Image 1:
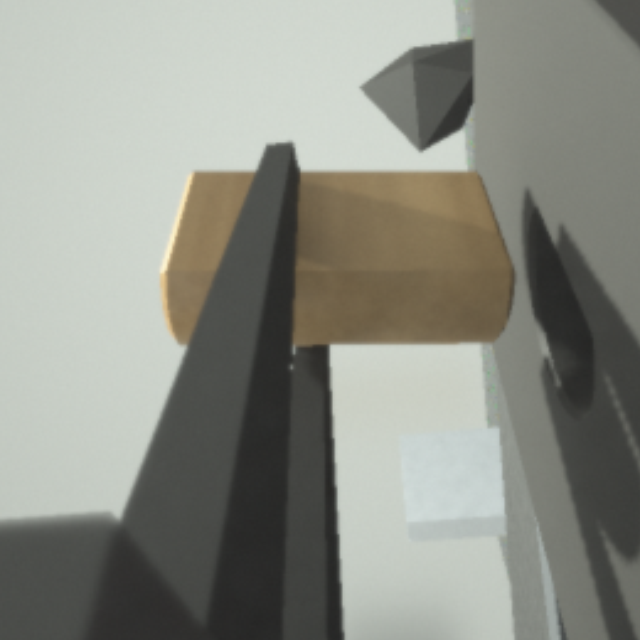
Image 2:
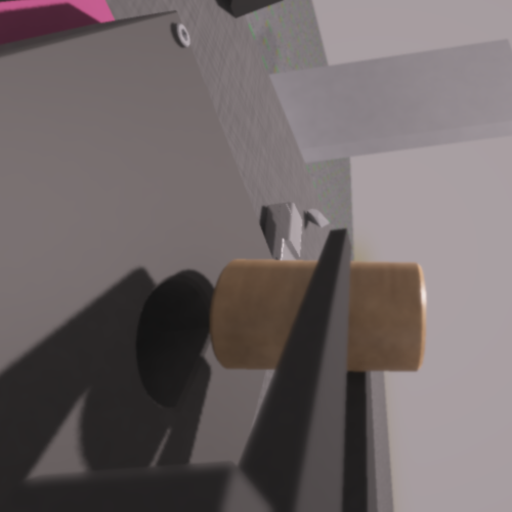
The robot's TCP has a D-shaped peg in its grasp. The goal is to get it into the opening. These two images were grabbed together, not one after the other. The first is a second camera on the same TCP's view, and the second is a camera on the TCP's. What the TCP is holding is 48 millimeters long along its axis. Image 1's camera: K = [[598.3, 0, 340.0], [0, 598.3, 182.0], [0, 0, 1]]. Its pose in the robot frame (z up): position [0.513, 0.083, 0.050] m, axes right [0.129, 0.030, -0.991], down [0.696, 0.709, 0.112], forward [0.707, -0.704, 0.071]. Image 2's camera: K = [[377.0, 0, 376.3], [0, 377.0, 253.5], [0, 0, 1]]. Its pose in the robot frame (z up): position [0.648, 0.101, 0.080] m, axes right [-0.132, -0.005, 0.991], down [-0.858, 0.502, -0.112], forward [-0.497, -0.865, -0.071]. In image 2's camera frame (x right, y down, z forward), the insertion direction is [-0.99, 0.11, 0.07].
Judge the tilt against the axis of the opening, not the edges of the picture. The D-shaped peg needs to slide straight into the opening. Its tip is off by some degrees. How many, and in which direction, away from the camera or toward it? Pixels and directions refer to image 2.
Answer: 6 degrees, toward the camera.
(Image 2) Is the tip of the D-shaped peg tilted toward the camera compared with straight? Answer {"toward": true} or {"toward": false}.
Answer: {"toward": true}
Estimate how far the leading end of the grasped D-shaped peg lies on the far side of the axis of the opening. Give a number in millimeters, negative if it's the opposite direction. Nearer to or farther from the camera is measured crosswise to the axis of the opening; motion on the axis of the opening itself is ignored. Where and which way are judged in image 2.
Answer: 8.8
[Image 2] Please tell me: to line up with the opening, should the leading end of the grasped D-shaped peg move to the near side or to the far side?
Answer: Near side
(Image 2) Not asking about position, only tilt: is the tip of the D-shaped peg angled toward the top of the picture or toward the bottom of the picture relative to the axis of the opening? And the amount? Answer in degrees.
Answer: Up, 7 degrees
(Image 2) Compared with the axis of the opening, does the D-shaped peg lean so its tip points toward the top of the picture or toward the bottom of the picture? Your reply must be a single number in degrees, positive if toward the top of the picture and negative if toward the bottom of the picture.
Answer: 7
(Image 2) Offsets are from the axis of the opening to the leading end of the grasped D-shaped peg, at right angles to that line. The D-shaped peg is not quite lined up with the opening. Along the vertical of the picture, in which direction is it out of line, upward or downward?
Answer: Upward
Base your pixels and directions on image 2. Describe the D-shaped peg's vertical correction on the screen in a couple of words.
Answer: Move it down
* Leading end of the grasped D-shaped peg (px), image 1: [489, 253]
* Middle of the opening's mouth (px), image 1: [555, 308]
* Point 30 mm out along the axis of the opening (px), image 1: [353, 327]
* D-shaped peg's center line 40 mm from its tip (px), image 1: [236, 254]
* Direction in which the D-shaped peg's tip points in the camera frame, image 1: [1.00, 0.00, 0.03]
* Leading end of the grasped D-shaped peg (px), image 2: [231, 312]
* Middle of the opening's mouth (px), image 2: [183, 340]
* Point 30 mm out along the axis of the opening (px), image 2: [308, 327]
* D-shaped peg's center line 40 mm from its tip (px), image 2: [386, 315]
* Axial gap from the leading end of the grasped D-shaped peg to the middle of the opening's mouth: 7.6 mm
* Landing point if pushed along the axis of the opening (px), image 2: [202, 315]
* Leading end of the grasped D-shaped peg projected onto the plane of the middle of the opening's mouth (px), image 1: [538, 248]
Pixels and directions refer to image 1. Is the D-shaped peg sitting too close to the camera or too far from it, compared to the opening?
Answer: Too far
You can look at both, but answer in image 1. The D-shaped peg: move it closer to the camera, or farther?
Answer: Closer
